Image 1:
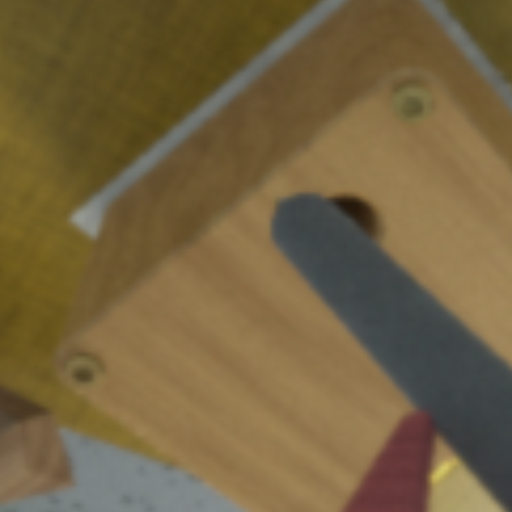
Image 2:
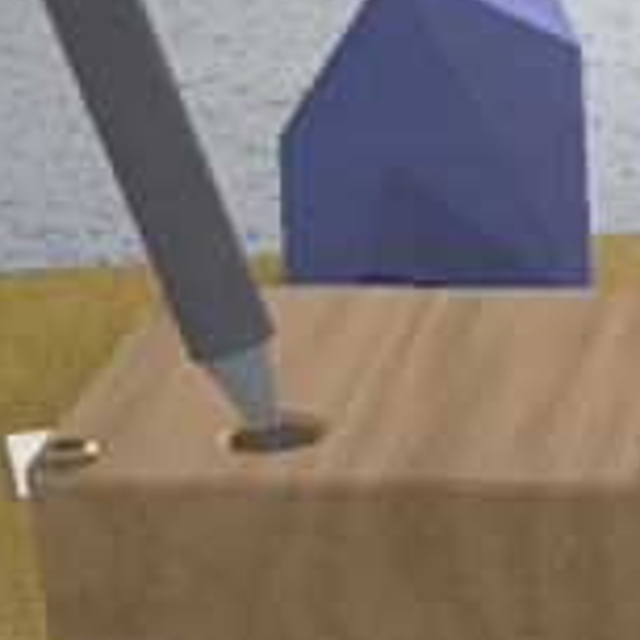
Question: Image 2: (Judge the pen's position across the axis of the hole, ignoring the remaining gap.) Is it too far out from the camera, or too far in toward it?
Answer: Too far in toward the camera, 12 mm.
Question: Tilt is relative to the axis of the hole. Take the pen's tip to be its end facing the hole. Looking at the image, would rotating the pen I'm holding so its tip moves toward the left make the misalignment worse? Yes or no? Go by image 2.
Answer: No
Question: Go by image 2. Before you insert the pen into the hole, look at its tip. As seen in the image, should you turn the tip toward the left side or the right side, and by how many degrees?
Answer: The left side, 15 degrees
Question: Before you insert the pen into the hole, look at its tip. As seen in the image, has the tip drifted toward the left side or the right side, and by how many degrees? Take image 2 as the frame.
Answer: The right side, 15 degrees
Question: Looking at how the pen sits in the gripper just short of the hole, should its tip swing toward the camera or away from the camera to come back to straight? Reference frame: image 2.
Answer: Its tip should swing 11° away from the camera.
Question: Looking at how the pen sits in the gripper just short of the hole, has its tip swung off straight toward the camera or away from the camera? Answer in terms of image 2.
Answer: Its tip has swung 11° toward the camera.
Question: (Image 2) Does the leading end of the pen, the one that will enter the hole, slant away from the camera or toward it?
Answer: toward
